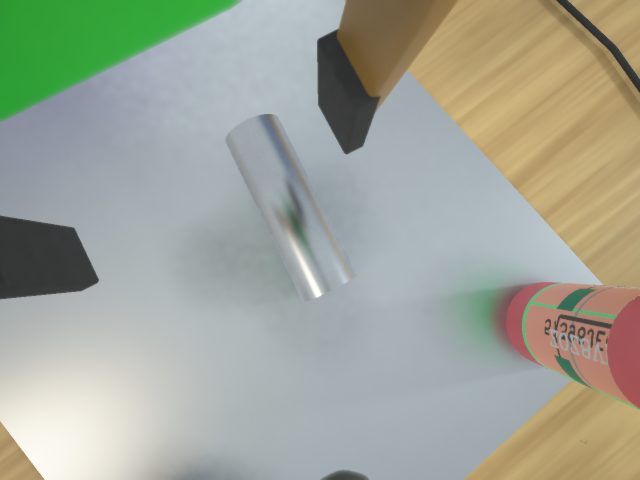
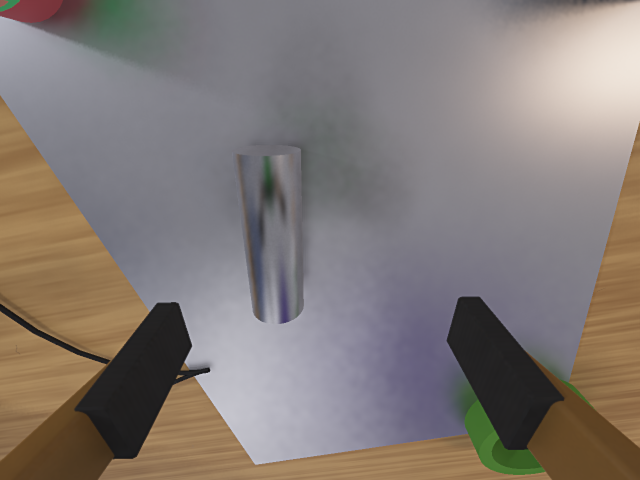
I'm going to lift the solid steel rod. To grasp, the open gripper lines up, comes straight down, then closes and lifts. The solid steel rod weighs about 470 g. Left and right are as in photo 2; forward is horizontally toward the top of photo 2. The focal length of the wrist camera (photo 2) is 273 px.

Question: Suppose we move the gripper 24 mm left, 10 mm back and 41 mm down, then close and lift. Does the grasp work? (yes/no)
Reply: no

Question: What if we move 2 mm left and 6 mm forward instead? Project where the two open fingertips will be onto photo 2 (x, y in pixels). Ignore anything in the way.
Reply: [177, 313] and [449, 308]

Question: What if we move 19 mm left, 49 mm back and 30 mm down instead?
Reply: [194, 352] and [373, 349]

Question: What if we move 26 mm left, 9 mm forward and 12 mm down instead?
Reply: [128, 286] and [377, 281]

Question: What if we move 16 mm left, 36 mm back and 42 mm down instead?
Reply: [204, 318] and [377, 315]

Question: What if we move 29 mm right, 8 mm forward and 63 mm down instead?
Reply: [282, 231] and [456, 228]

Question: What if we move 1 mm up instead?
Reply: [186, 326] and [452, 320]

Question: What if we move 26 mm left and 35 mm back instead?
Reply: [142, 386] and [372, 381]
